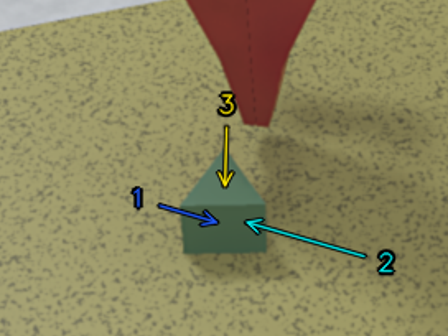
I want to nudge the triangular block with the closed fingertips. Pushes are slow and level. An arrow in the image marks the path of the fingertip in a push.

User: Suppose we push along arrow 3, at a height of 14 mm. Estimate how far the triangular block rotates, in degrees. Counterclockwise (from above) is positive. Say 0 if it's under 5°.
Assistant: 0
